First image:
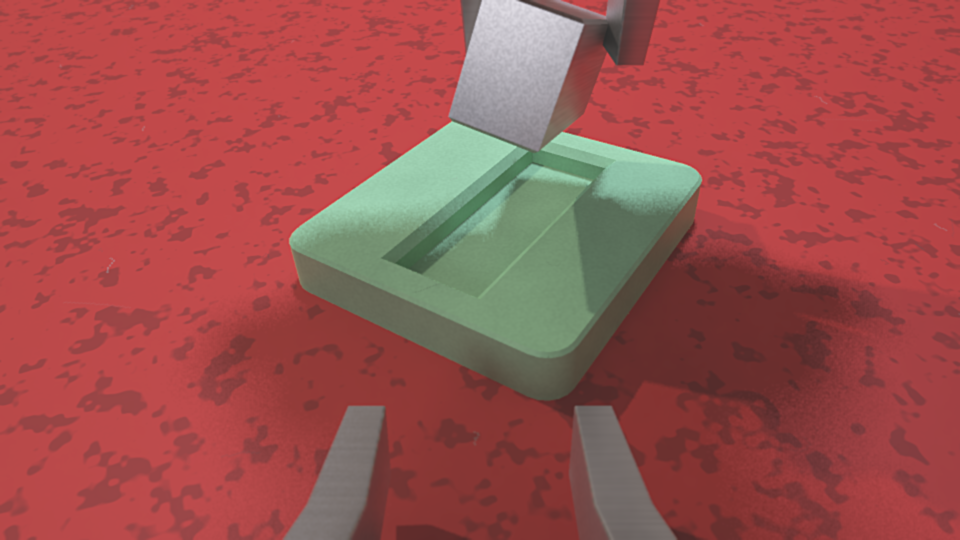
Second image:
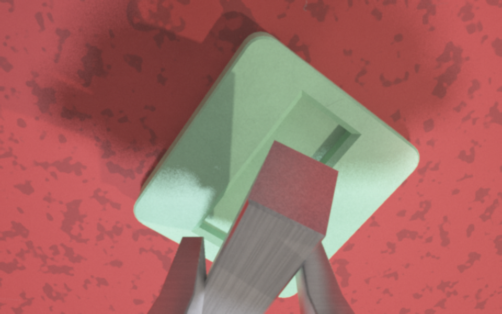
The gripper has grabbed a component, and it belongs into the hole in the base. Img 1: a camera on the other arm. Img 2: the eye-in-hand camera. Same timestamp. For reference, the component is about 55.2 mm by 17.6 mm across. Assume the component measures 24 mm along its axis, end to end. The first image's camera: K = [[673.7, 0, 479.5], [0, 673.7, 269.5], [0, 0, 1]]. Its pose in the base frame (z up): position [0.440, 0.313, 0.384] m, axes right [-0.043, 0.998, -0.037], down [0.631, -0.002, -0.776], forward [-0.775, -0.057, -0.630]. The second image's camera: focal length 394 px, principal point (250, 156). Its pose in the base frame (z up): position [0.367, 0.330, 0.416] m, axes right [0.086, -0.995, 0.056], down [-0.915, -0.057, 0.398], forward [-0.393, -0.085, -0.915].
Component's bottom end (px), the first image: (526, 118)
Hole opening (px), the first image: (508, 204)
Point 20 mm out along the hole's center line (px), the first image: (508, 127)
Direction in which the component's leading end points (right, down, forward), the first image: [-0.30, 0.86, 0.41]
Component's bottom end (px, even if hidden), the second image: (267, 220)
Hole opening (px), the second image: (272, 184)
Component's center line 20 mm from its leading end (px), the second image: (247, 274)
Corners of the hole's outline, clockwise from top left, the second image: (302, 98), (353, 135), (247, 257), (198, 230)
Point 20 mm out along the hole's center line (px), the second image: (279, 215)
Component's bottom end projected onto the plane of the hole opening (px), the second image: (261, 185)
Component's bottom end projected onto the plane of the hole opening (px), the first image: (525, 203)
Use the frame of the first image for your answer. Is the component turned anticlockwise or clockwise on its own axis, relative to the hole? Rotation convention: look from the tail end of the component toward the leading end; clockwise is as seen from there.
Anticlockwise
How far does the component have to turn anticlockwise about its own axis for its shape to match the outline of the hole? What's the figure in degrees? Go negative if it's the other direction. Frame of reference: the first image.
-15
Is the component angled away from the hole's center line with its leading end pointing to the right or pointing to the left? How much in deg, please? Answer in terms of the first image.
Left, 19°
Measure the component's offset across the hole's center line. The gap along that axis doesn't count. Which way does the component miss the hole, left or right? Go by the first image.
right
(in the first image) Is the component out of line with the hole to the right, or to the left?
right
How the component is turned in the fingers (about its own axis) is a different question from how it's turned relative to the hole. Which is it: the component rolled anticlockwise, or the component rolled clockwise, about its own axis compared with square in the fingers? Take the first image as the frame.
Clockwise
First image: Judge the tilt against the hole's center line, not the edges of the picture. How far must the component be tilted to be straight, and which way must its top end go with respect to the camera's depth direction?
15 degrees, top end toward the camera
